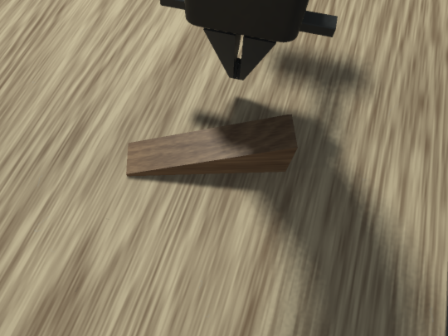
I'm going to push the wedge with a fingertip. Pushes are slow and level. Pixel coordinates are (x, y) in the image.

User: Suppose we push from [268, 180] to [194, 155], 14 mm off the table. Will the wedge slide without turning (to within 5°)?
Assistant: No.
